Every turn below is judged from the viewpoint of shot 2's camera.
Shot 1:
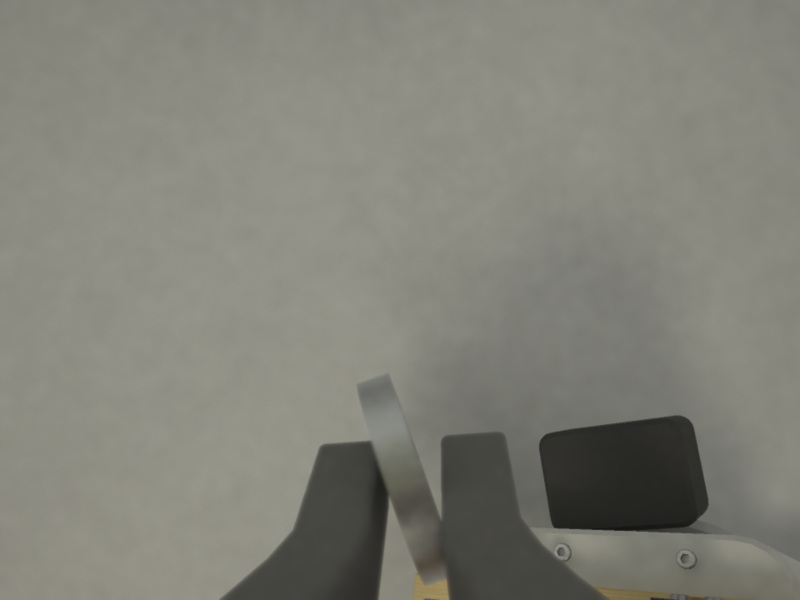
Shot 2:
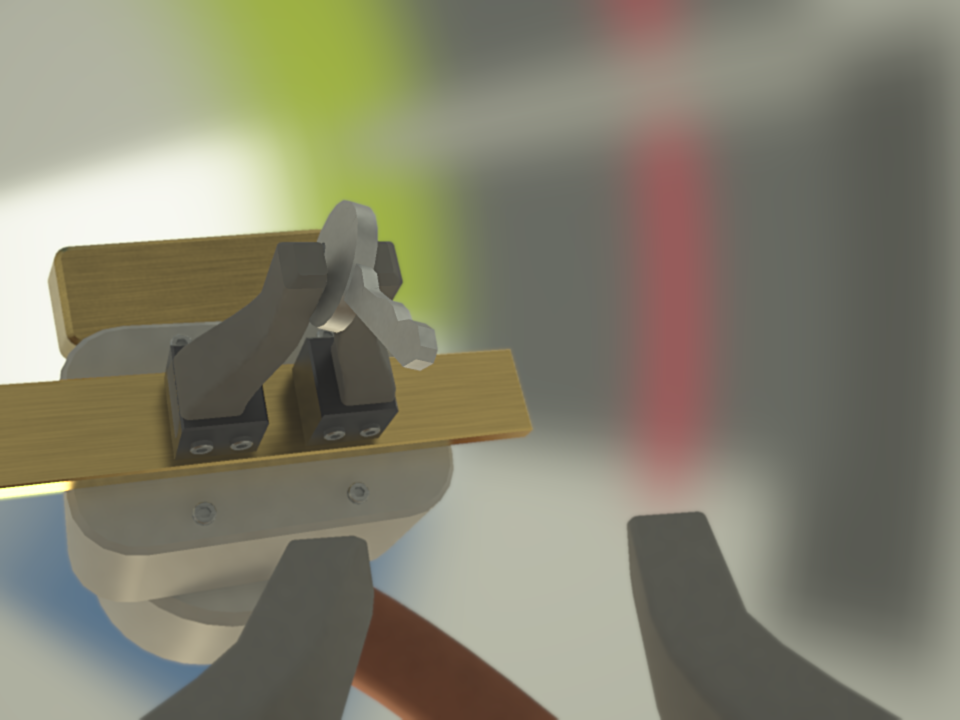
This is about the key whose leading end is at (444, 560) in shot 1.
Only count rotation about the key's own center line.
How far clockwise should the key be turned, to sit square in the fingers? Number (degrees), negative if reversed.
-15.7

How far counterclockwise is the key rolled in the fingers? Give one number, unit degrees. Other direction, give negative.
-15.7

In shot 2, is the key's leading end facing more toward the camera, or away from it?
Toward
